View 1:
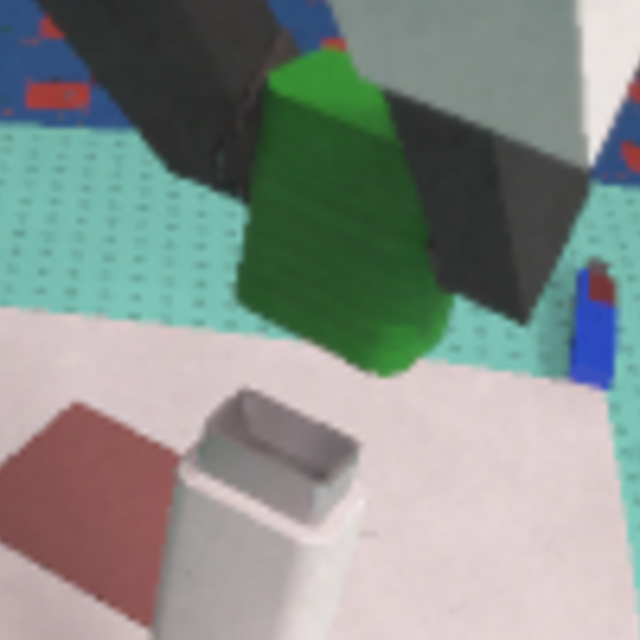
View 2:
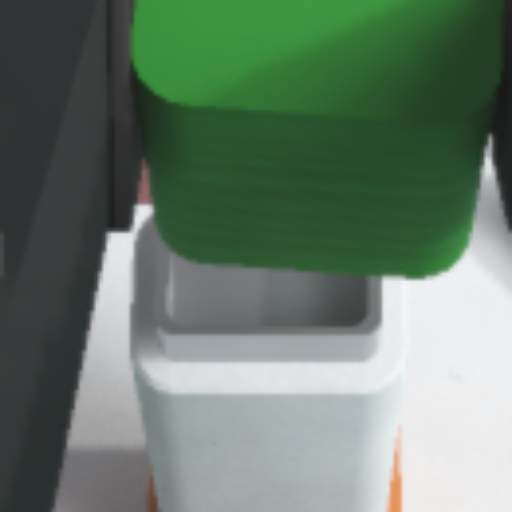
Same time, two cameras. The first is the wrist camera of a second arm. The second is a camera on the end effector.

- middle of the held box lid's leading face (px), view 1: [339, 313]
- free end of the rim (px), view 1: [283, 435]
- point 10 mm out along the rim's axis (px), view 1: [294, 383]
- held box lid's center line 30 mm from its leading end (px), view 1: [379, 124]
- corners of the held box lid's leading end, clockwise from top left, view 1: [219, 298], [293, 247], [456, 329], [390, 387]
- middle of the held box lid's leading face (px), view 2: [316, 164]
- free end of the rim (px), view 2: [268, 264]
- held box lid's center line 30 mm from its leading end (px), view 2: [319, 14]
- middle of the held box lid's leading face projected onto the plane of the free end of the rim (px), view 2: [313, 262]
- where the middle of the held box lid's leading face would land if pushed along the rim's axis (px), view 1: [309, 447]

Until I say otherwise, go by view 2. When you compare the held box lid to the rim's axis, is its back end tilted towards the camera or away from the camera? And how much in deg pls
0 deg

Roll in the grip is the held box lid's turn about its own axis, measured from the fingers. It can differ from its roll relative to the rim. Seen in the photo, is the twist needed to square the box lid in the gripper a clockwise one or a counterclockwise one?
It's a counterclockwise twist.

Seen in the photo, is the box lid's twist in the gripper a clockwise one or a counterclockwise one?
It's a clockwise twist.

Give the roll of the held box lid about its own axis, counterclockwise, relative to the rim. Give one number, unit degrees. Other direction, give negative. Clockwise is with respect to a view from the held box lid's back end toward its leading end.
-4

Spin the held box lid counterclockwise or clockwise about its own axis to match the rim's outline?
counterclockwise

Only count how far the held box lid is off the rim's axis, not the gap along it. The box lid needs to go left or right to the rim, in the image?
Left

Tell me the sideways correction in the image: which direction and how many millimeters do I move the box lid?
Left, 4.4 mm
